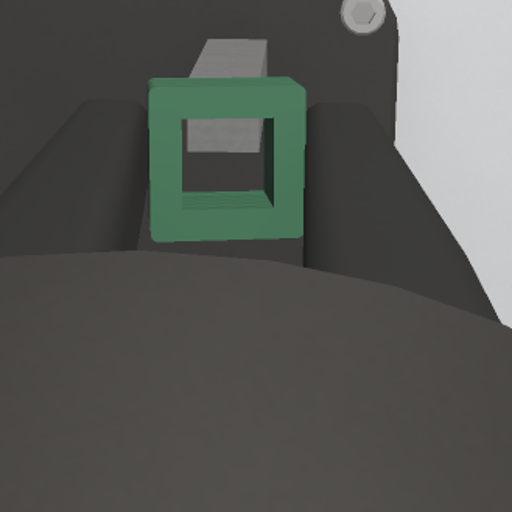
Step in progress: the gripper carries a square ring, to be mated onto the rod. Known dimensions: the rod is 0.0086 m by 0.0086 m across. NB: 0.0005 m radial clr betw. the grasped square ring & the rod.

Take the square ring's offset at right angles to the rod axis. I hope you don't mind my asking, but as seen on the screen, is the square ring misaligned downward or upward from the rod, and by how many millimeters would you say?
Downward, 1.2 mm
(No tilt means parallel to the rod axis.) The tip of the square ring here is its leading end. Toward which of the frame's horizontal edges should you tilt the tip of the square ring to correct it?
Toward the top edge
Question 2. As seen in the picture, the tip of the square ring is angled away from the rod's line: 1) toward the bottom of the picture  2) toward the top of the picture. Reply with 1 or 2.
1
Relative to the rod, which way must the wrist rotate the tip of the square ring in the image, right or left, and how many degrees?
Right, 9 degrees
